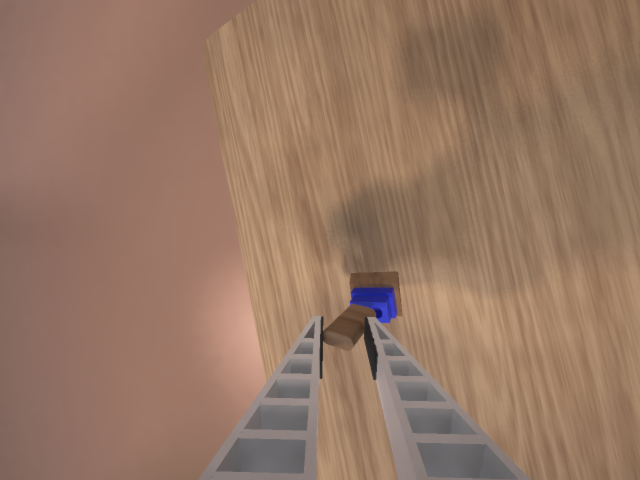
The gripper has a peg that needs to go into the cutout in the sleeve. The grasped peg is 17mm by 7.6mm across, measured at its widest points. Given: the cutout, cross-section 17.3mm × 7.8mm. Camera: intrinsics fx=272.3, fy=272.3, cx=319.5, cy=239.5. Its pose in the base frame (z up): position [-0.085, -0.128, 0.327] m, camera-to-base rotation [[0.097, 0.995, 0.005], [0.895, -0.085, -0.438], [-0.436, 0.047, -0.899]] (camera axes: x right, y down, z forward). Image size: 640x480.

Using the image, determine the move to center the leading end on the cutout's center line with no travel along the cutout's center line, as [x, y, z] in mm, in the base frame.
[5.5, 1.0, -1.3]
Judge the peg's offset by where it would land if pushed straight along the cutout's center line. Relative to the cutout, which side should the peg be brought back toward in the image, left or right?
Right
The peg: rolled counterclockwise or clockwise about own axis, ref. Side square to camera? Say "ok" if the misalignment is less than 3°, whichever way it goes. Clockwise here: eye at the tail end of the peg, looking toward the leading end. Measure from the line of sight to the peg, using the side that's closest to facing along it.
counterclockwise
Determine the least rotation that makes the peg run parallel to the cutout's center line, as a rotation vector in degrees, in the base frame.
[-3, 7, 1]
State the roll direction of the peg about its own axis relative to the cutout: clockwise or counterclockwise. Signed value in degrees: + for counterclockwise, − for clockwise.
-12
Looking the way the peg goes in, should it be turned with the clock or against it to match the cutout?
Against it
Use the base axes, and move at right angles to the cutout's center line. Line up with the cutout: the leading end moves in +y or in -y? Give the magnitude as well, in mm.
+y, 1.0 mm
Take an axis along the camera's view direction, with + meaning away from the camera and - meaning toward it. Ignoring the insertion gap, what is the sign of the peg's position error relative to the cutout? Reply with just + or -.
-
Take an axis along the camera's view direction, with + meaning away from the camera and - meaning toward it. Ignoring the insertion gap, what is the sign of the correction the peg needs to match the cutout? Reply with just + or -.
+
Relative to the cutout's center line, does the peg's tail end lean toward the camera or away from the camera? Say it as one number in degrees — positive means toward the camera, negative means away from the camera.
4
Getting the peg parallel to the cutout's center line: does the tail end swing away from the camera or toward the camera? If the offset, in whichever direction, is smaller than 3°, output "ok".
away
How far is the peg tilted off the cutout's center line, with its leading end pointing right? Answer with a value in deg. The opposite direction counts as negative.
7
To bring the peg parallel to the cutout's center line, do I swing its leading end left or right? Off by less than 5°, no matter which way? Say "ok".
left
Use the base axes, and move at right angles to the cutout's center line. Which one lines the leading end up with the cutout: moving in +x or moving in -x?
+x
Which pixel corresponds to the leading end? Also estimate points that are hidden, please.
[362, 311]
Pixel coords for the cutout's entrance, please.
[369, 312]
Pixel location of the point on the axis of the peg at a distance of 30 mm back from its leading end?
[342, 334]
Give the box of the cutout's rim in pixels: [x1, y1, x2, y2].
[355, 306, 382, 318]
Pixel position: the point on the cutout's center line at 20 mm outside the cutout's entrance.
[360, 330]
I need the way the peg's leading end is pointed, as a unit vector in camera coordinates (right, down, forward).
[0.47, -0.16, 0.87]
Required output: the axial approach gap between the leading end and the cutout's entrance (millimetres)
8.7 mm
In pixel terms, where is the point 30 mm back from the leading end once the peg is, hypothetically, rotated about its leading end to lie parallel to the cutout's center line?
[346, 341]
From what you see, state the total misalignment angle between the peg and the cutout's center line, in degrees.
8°
